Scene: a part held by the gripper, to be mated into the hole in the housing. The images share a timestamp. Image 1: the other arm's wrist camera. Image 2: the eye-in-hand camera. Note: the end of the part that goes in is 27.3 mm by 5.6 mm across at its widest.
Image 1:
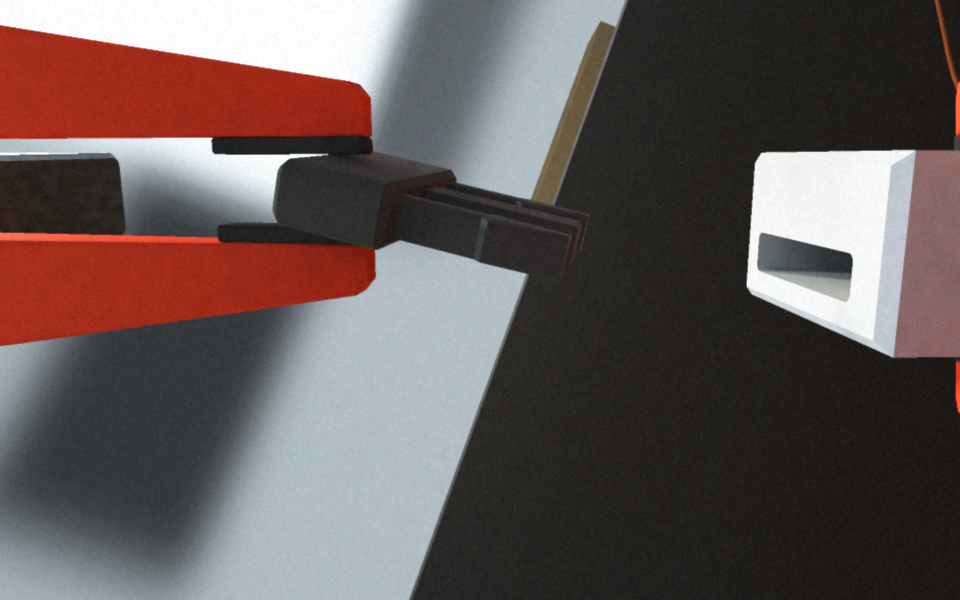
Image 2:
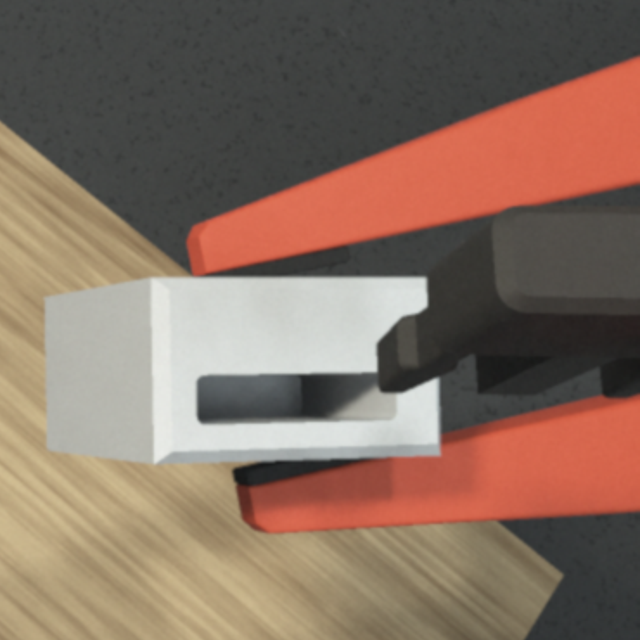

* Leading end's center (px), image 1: [575, 244]
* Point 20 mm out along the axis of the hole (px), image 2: [400, 399]
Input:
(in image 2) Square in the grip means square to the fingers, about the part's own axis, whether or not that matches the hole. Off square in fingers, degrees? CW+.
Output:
+2.3°
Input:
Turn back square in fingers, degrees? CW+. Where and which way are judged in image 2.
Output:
-2.3°
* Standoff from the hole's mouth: 32 mm
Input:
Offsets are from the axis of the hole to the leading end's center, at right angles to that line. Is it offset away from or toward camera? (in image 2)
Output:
Away
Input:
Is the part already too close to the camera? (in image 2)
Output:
No
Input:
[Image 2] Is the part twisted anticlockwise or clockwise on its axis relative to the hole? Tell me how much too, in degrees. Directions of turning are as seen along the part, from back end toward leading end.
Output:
4.1° clockwise
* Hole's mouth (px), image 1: [798, 263]
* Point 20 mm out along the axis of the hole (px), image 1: [658, 264]
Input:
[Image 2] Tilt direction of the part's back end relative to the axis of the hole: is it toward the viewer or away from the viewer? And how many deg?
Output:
16.0° toward
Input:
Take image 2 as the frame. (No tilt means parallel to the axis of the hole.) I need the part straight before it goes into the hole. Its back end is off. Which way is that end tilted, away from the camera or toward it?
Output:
Toward the camera.
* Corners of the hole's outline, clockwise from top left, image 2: [195, 375], [396, 371], [397, 420], [196, 425]
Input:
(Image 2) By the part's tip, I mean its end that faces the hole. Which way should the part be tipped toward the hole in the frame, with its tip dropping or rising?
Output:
rising
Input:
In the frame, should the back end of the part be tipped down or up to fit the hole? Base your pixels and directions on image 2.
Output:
down
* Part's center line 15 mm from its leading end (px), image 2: [574, 331]
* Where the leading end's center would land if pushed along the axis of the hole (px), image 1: [810, 243]
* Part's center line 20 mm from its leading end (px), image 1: [436, 209]
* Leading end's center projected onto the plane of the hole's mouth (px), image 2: [318, 372]
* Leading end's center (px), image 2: [501, 369]
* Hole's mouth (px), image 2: [298, 398]
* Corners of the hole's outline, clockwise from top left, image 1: [759, 231], [854, 253], [849, 304], [756, 270]
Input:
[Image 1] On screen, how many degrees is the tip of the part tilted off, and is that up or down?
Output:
14.5°, down
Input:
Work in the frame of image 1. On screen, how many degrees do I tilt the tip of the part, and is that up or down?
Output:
14.5°, up
